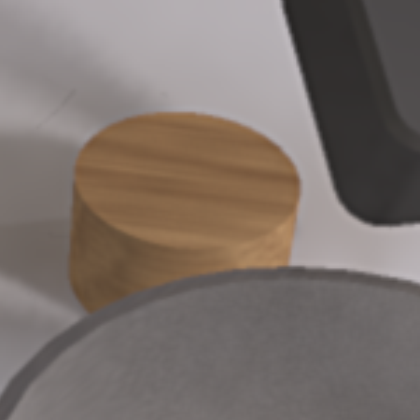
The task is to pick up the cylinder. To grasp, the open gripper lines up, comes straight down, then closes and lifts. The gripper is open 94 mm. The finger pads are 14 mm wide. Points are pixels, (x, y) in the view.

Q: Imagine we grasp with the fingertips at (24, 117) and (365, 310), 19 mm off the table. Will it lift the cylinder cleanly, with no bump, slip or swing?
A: Yes
